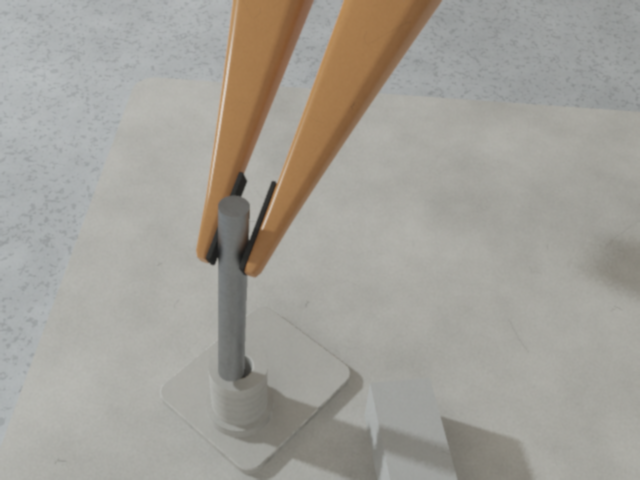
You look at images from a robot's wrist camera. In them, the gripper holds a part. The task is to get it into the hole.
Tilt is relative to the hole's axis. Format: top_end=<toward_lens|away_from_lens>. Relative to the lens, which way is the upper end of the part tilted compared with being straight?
top_end=away_from_lens

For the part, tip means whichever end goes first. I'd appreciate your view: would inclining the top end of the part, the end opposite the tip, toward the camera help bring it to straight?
Yes

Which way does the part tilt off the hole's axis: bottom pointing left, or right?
left

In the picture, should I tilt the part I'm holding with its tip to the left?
No

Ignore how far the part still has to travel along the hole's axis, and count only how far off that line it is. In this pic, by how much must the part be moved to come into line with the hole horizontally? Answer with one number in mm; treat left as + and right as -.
-2.3 mm

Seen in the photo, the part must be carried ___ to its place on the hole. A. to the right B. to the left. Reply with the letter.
A

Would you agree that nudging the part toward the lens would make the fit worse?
Yes

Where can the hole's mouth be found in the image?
[238, 365]

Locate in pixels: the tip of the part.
[231, 370]

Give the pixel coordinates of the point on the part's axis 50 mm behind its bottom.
[233, 263]

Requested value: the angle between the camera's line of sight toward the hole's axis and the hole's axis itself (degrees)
34 degrees

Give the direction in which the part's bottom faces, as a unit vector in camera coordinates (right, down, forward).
[-0.09, 0.71, 0.69]

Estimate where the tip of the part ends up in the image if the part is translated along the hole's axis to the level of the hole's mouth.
[231, 375]

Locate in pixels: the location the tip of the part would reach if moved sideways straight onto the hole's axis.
[237, 360]
